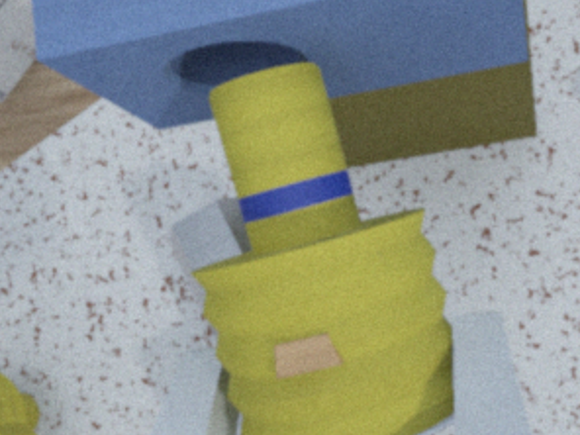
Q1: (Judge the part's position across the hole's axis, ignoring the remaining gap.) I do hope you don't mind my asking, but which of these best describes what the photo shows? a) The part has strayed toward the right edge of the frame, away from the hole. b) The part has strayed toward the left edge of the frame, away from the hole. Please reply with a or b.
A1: a
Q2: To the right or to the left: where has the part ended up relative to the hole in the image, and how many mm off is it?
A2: To the right, 3.1 mm
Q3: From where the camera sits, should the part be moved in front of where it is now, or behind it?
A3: behind
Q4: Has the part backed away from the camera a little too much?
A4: No
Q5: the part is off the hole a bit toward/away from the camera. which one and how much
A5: toward, 1.3 mm
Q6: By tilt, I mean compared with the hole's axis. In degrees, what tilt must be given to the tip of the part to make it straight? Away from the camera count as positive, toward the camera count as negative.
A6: +12°
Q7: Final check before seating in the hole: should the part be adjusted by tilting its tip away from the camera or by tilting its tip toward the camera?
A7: It should be adjusted by tilting its tip 12° away from the camera.
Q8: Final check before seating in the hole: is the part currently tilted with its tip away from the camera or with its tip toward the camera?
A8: It is tilted with its tip 12° toward the camera.
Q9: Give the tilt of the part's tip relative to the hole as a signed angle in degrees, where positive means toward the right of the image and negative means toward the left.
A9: -10°
